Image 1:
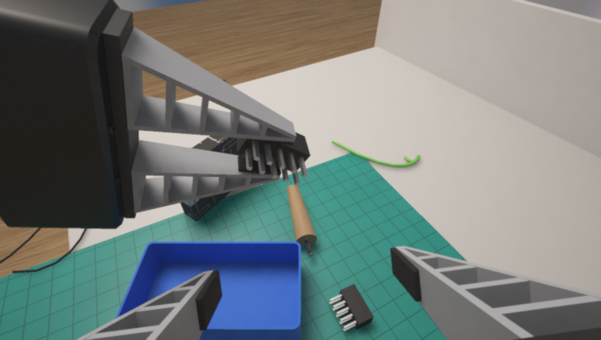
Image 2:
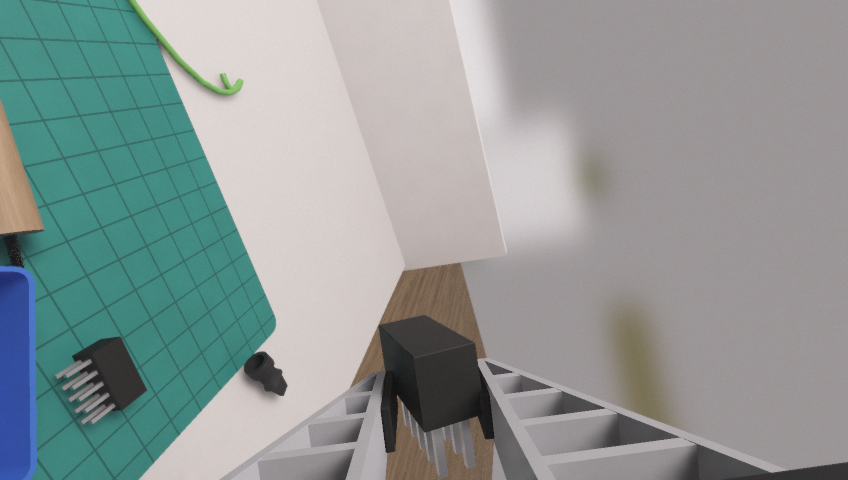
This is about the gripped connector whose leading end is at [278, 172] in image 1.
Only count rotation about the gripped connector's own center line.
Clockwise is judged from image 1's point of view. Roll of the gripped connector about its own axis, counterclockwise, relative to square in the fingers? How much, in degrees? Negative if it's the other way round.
-17
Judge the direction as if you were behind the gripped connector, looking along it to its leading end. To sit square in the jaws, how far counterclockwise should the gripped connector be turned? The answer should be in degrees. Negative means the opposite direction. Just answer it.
-17
